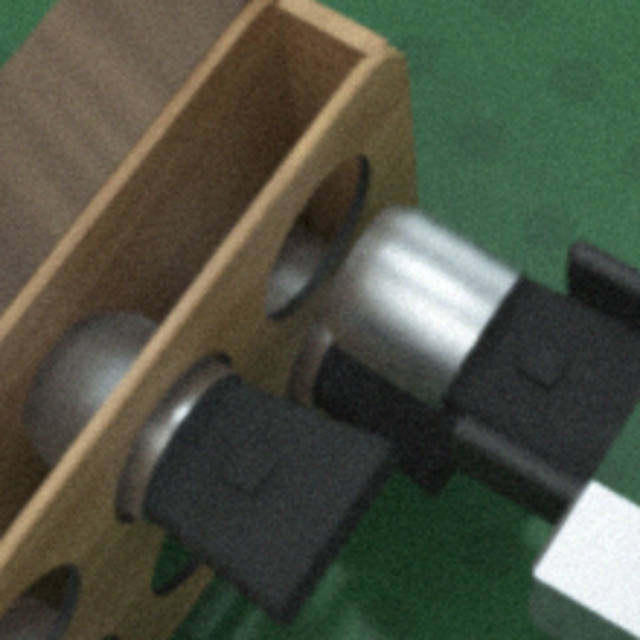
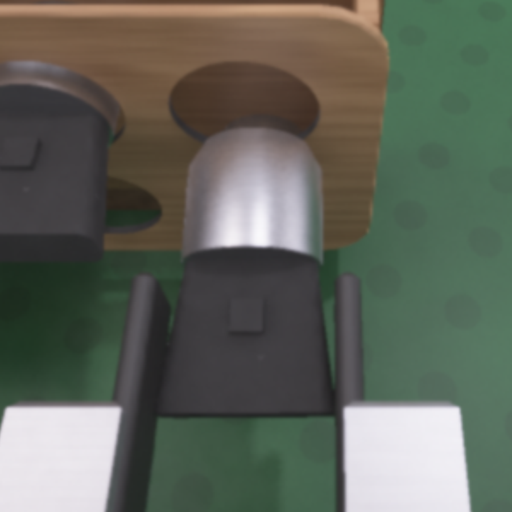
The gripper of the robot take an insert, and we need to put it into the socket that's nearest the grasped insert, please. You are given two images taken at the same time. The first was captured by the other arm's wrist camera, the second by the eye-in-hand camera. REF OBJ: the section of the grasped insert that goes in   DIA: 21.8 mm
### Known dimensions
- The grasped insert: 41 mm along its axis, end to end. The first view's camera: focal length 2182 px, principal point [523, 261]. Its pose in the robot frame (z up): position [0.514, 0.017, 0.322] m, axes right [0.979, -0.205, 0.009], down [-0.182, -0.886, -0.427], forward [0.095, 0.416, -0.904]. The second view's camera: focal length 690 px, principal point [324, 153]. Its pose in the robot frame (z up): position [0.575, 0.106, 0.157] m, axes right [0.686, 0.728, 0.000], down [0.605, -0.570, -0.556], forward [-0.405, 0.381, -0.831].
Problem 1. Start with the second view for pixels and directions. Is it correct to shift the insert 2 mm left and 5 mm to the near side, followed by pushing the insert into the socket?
No. Swing the insert's rear end 9° to the near side, pivoting on its leading end. Then make that move, and slide it straight in.
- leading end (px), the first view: [356, 261]
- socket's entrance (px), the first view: [318, 238]
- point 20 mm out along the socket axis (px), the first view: [448, 311]
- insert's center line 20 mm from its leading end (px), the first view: [484, 341]
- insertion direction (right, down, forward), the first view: [-0.85, -0.47, 0.22]
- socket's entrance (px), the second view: [245, 111]
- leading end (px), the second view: [256, 151]
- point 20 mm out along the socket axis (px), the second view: [236, 218]
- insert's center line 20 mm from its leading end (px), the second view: [252, 268]
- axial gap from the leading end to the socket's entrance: 4 mm
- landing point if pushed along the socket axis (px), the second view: [258, 130]
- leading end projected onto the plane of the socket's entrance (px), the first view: [328, 245]
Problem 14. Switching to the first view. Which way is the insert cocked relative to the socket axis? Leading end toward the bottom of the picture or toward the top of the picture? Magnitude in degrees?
3° up
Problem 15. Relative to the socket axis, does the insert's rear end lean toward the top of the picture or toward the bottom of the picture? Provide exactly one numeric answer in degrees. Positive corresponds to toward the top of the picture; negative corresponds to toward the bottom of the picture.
-3
